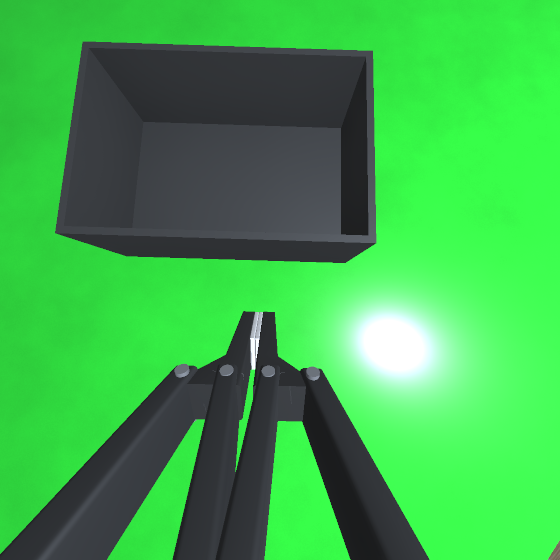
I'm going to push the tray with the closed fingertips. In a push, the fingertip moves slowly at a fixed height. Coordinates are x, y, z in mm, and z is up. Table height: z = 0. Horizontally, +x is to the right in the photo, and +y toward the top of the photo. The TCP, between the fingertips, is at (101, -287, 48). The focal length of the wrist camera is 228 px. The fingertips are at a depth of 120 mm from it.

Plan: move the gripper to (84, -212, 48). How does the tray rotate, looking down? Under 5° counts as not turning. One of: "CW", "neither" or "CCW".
neither

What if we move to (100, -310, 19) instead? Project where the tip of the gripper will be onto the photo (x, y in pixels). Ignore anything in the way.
(261, 357)

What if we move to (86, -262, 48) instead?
(232, 278)
